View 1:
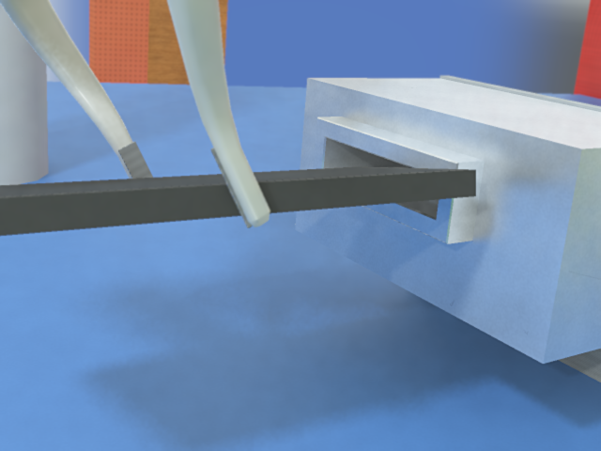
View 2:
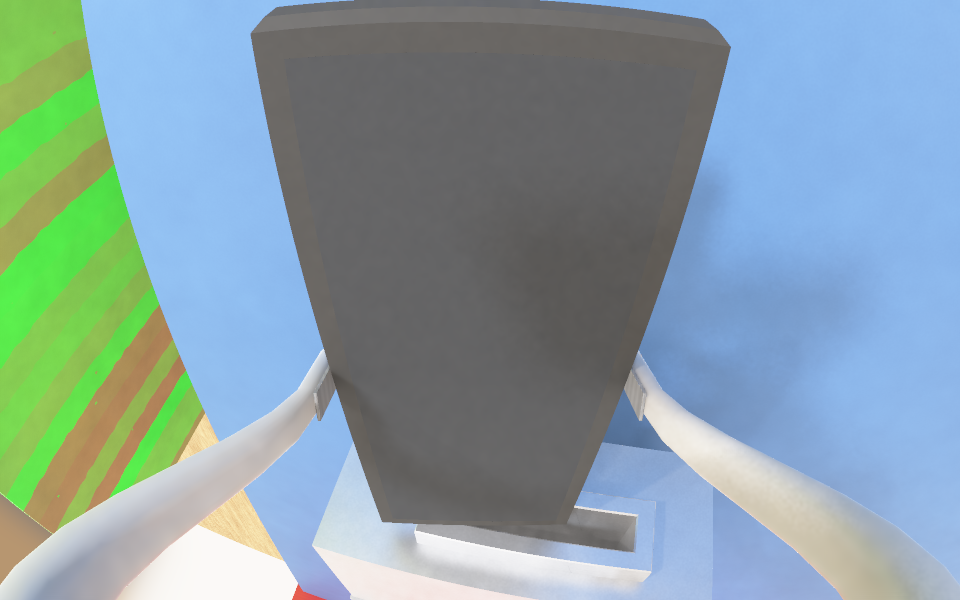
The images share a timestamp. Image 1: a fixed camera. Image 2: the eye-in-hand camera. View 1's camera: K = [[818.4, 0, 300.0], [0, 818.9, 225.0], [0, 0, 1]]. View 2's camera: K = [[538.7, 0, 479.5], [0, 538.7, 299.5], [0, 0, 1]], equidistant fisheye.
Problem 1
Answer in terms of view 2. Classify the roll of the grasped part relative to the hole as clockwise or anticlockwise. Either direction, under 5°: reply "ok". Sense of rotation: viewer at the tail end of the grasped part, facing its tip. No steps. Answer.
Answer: Anticlockwise

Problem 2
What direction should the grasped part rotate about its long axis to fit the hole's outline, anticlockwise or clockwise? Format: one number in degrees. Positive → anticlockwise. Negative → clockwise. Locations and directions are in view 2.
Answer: -12

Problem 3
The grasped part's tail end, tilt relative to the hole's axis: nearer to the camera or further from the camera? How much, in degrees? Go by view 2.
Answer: Nearer, 1°

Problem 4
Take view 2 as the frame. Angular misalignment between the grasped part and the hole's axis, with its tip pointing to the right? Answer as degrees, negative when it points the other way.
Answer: -1

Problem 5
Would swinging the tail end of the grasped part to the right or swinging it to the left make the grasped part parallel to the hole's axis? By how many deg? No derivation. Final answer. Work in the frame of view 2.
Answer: Left, 1°
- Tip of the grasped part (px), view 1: (414, 179)
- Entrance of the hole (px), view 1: (375, 174)
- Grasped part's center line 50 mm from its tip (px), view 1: (270, 189)
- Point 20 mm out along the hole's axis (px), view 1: (324, 178)
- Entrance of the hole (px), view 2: (539, 519)
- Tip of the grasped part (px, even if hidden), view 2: (474, 515)
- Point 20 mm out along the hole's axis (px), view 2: (547, 492)
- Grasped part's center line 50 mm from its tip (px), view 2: (477, 432)
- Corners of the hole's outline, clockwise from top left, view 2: (448, 483), (636, 515), (633, 551), (438, 518)
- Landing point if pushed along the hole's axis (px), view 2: (474, 516)
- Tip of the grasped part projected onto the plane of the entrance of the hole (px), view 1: (416, 179)

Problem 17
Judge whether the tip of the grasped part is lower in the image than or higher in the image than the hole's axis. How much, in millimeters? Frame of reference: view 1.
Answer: Lower, 2.6 mm

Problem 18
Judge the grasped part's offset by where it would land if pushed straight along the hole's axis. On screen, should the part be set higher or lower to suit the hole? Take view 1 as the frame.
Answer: higher

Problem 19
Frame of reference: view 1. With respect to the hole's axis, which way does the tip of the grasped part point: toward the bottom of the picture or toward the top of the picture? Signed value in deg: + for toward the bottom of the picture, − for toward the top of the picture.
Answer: +1

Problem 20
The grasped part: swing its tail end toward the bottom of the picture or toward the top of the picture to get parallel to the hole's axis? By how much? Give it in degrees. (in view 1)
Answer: Down, 1°
